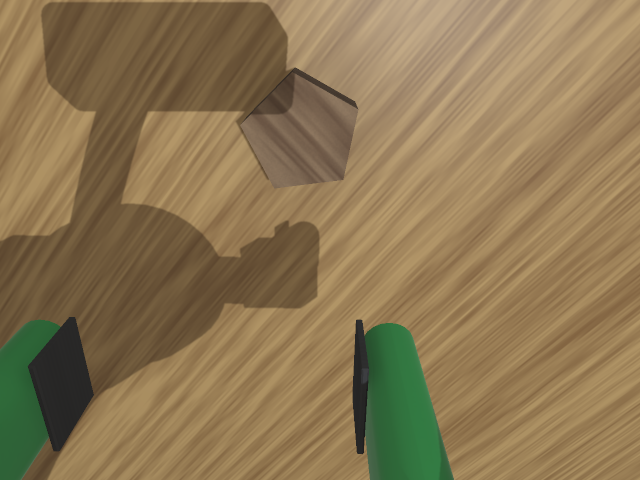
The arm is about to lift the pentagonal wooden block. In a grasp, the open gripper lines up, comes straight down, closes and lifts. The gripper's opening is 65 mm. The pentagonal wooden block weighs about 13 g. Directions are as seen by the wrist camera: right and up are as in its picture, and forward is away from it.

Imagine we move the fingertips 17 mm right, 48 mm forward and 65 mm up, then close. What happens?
The fingers miss it, and close on air.

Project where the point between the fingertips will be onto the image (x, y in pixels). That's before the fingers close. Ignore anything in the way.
(300, 134)

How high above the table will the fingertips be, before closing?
26 mm
